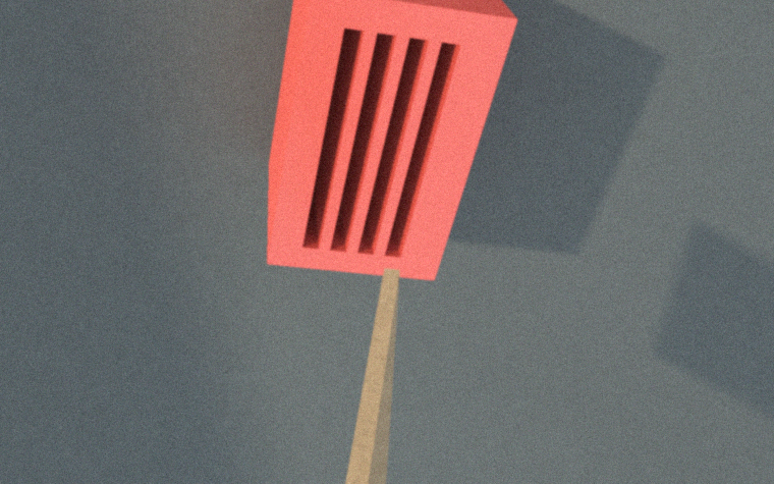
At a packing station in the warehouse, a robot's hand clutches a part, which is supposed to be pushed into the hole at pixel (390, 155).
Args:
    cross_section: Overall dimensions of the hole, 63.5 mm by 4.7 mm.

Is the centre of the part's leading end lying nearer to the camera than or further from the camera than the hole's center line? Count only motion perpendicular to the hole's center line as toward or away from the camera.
Further
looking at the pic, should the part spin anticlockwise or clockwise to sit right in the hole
clockwise
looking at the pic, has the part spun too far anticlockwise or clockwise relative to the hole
anticlockwise
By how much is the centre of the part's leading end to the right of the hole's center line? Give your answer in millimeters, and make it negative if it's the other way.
-11.8
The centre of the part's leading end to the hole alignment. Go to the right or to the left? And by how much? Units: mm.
11.8 mm right
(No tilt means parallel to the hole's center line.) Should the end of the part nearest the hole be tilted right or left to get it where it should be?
left
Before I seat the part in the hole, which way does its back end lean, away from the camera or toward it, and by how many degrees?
Toward the camera, by 3.6 degrees.
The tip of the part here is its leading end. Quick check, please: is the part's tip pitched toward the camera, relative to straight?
No
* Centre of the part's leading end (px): [385, 380]
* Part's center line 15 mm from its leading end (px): [377, 436]
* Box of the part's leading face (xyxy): [374, 267, 400, 473]
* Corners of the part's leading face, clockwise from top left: [384, 267], [400, 269], [386, 473], [374, 471]
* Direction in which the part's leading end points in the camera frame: [0.18, -0.51, 0.84]
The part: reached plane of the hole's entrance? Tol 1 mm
No
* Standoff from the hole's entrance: 48.5 mm
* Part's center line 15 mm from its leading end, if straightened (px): [395, 437]
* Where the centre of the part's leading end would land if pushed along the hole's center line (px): [363, 245]
